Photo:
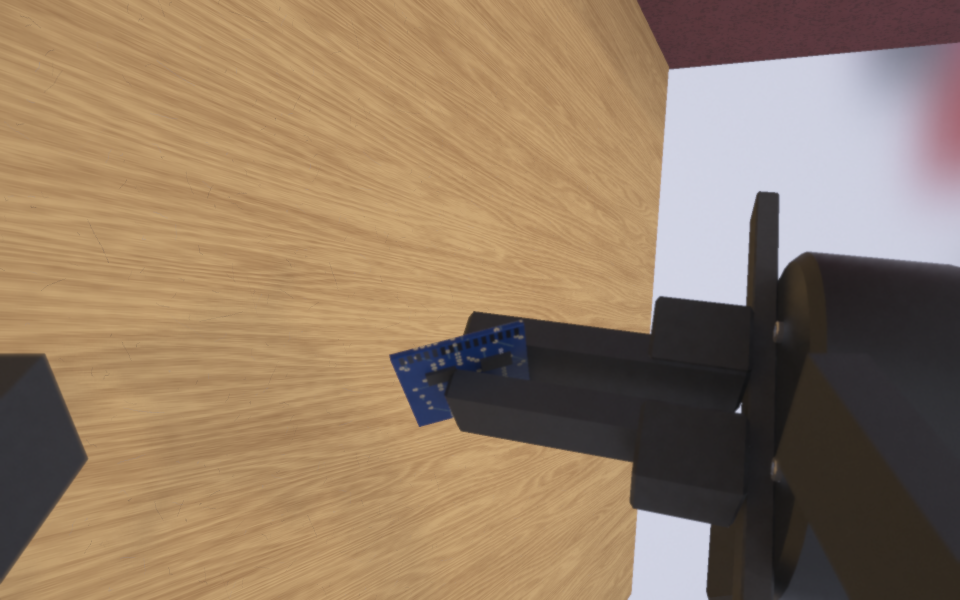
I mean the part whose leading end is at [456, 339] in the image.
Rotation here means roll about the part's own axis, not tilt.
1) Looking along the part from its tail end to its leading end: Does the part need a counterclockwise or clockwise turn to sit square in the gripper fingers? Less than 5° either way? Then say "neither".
counterclockwise
